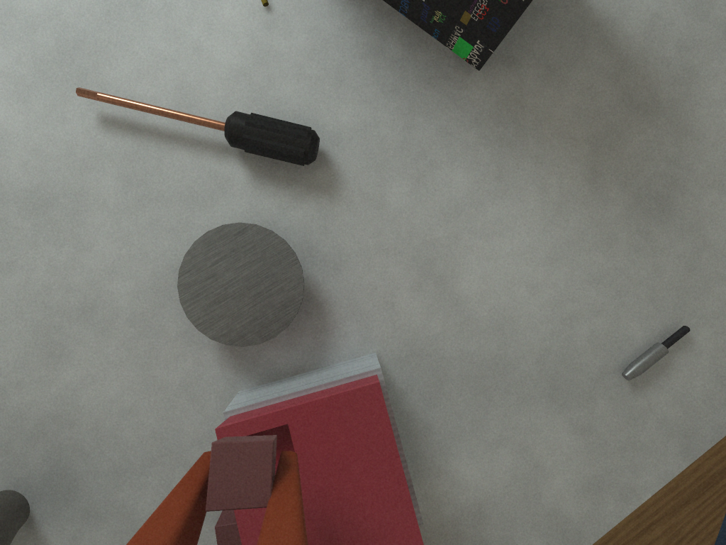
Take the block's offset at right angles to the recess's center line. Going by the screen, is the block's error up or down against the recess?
The error is up on the screen.

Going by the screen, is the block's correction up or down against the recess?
The correction is down on the screen.

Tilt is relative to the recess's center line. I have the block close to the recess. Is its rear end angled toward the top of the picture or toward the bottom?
Top

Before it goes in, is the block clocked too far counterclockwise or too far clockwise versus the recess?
clockwise

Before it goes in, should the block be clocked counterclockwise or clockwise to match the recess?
counterclockwise

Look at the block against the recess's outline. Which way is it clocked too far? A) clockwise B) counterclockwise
A

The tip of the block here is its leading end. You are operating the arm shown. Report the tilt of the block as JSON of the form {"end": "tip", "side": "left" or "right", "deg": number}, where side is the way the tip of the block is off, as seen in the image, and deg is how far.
{"end": "tip", "side": "left", "deg": 9}

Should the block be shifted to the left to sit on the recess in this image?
No
